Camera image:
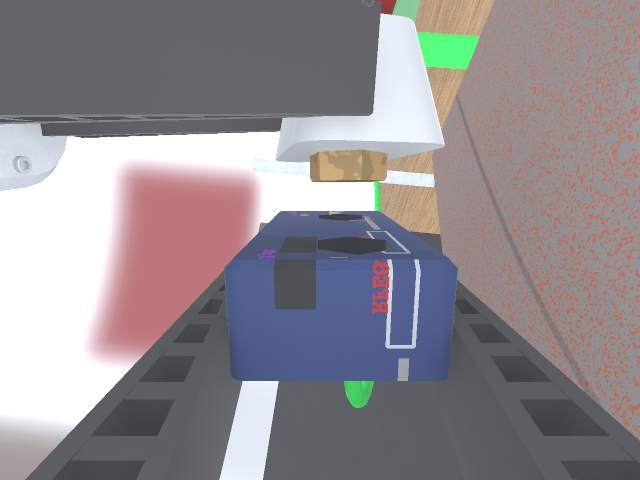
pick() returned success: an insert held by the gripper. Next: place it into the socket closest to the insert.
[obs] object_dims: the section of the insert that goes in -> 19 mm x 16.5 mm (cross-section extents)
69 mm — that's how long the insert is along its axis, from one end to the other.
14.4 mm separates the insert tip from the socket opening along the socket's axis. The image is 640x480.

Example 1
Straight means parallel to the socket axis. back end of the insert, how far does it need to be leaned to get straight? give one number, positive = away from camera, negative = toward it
-4°
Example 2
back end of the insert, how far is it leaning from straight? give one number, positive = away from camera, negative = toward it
+4°
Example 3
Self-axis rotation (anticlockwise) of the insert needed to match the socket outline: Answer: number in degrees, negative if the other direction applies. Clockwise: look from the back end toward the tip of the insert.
-14
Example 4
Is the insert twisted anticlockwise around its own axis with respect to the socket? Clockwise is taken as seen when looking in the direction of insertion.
Yes
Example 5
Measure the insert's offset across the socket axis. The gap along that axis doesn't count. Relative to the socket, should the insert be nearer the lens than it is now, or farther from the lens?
Nearer
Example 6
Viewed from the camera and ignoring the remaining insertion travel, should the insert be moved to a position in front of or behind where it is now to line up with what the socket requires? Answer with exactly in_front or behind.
in_front
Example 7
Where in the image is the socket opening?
(353,244)
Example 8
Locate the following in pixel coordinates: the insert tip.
(347,181)
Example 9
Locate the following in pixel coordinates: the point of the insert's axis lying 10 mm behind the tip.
(347,139)
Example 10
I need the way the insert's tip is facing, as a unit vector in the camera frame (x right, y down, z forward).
[0.01, 0.99, 0.14]
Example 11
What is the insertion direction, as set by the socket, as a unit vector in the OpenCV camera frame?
[0.00, 0.98, 0.20]
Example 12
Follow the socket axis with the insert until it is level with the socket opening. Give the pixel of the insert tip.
(346,238)
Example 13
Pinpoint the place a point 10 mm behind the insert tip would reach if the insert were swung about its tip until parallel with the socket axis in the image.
(348,138)
